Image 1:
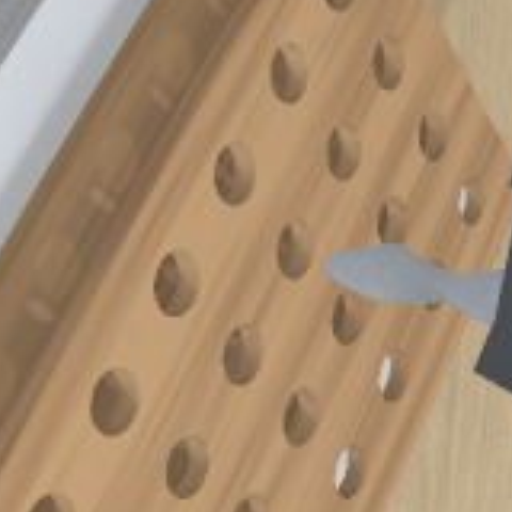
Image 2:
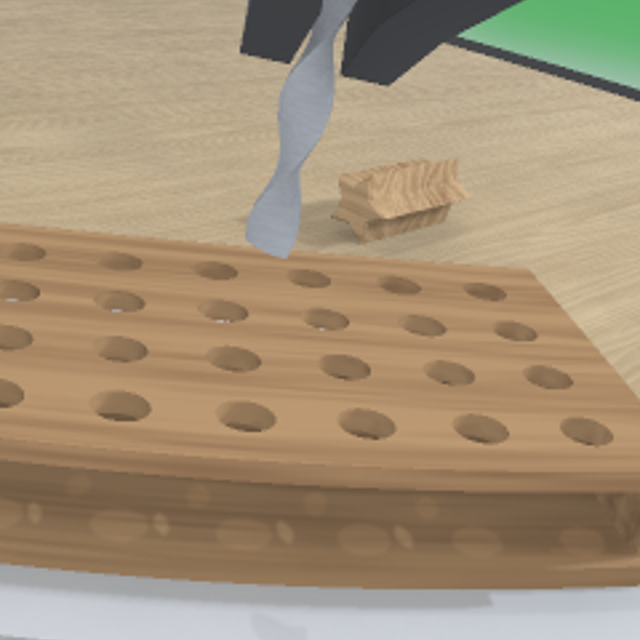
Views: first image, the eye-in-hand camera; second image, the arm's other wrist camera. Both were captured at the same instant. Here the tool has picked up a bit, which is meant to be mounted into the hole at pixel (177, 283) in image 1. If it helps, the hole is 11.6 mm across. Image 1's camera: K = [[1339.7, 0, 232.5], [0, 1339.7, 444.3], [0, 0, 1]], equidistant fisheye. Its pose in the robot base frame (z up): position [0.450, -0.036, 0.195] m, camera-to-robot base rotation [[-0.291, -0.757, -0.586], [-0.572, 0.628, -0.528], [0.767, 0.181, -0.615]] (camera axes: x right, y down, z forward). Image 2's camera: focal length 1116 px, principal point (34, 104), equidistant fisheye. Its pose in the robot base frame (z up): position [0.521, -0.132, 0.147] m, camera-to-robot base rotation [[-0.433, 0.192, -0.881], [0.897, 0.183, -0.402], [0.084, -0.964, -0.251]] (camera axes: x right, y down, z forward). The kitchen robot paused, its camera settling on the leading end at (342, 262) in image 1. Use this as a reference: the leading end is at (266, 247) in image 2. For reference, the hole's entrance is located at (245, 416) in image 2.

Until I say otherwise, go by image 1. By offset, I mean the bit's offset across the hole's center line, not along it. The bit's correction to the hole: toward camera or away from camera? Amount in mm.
Away from camera, 5.5 mm.
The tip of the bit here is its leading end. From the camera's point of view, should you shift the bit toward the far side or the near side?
The far side
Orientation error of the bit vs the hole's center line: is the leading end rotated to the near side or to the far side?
Far side
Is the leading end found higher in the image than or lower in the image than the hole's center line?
Higher
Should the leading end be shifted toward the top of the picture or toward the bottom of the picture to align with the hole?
Down
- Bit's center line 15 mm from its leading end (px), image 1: (422, 279)
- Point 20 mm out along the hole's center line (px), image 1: (270, 296)
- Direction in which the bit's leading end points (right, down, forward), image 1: [-0.70, -0.25, 0.67]
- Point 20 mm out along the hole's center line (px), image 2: (263, 319)
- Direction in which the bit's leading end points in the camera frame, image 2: [-0.18, 0.94, 0.30]
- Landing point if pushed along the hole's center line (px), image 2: (233, 437)
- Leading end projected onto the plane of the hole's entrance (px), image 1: (160, 241)
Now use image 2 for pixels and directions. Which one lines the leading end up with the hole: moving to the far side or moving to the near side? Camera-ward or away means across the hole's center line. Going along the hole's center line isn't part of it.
Far side
